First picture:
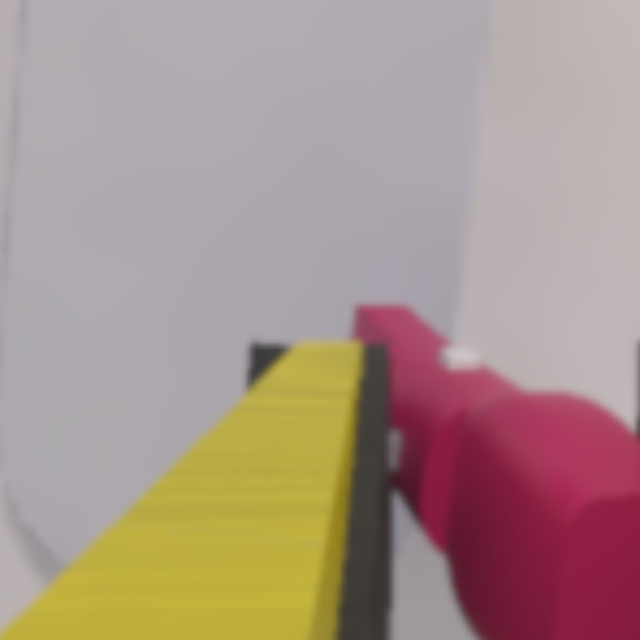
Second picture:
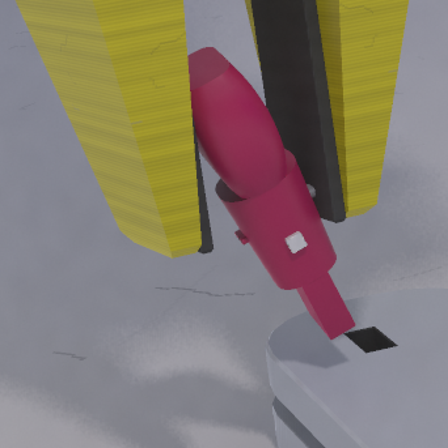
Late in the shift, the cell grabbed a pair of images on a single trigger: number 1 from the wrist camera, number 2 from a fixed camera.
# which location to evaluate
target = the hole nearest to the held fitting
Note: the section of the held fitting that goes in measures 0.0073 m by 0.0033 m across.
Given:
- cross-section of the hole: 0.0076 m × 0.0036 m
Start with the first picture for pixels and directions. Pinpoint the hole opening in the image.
(275, 401)
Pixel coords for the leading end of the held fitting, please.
(372, 358)
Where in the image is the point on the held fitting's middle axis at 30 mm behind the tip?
(571, 550)
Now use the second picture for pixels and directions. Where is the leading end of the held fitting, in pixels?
(333, 321)
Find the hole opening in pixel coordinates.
(370, 339)
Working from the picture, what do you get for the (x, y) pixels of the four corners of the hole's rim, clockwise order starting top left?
(344, 333), (373, 327), (396, 345), (367, 352)
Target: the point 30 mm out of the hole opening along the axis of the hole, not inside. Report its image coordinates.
(343, 92)
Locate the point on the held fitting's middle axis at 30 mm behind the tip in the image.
(218, 105)
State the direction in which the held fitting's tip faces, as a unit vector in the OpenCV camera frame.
[0.40, 0.79, 0.47]
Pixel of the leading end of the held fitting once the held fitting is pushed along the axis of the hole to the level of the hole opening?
(338, 365)
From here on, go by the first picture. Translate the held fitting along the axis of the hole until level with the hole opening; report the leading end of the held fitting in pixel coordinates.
(374, 325)
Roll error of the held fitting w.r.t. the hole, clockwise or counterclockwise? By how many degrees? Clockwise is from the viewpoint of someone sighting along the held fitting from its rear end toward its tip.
clockwise, 2°
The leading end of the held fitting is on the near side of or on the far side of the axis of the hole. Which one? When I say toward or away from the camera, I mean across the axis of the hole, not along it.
near side
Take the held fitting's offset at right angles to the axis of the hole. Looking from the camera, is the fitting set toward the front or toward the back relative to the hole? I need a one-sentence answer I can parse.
It is set toward the front.
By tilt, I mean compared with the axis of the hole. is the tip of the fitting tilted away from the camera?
yes
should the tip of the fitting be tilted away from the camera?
no
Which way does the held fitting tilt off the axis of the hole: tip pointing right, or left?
left
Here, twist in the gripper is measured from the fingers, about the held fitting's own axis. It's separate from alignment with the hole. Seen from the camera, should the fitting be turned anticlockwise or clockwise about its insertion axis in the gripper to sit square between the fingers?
Anticlockwise
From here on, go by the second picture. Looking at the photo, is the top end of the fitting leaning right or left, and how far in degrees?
Left, 19°
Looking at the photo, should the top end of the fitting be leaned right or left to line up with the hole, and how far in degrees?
Right, 19°
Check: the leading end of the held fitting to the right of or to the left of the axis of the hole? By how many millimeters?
left, 4.0 mm
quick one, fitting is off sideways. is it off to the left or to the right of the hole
to the left
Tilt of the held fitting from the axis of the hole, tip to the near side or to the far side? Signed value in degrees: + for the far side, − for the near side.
+12
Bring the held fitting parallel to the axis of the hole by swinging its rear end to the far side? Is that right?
yes
